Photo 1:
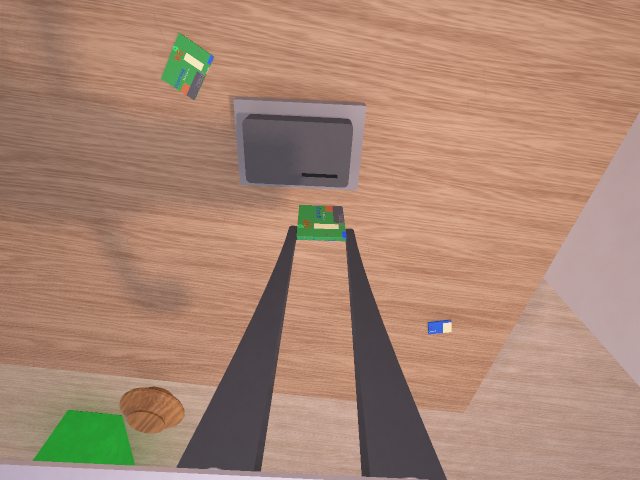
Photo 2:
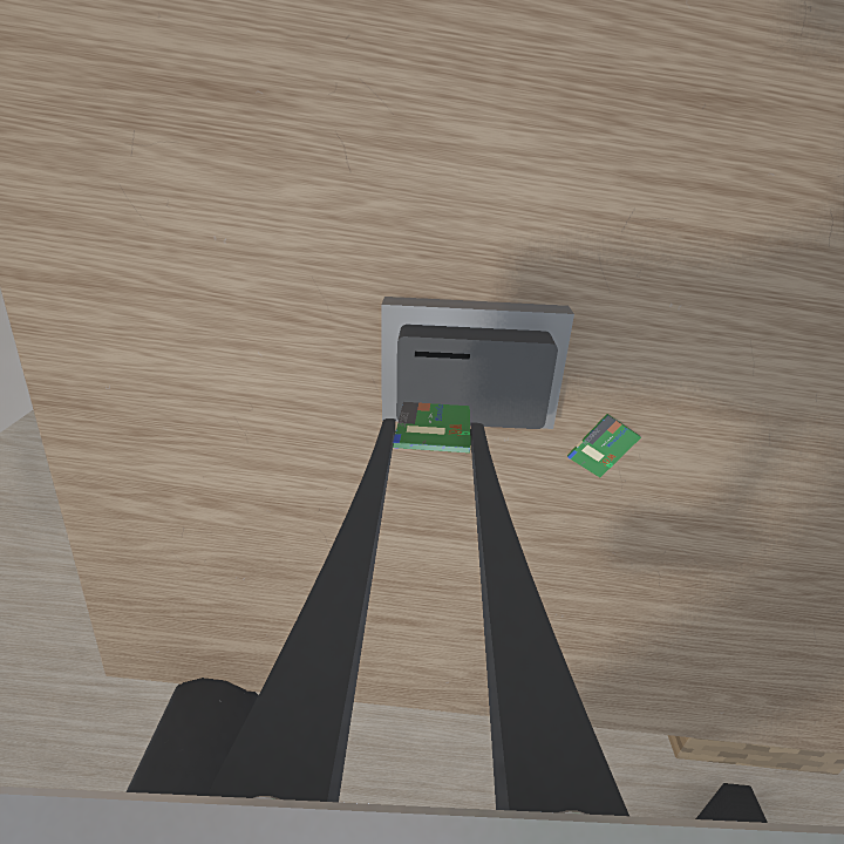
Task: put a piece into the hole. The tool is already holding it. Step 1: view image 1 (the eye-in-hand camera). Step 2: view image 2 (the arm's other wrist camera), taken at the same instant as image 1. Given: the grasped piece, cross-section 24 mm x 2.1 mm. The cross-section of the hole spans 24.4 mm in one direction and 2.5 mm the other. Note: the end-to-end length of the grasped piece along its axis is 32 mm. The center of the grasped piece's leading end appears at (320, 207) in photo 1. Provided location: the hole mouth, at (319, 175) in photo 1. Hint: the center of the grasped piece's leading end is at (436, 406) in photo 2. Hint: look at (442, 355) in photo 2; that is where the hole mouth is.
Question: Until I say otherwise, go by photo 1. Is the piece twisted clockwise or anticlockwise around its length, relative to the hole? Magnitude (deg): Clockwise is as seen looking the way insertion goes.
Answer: 0°
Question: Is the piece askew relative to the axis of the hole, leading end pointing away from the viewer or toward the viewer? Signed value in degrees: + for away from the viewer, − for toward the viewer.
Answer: -3
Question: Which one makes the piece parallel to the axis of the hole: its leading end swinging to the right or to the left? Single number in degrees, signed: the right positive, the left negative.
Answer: 2
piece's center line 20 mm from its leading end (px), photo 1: (321, 225)
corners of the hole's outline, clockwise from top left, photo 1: (301, 173), (337, 174), (337, 178), (301, 176)
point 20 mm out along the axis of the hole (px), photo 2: (441, 373)
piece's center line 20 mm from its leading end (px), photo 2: (433, 430)
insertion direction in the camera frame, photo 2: [0.02, -0.51, 0.86]
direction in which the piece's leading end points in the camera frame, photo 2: [0.05, -0.46, 0.89]
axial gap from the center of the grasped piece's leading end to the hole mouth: 0.0497 m
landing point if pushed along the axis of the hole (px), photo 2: (437, 355)
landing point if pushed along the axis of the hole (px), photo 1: (322, 175)
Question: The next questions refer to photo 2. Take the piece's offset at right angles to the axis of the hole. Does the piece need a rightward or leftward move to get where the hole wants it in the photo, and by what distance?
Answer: Rightward, 1.9 mm
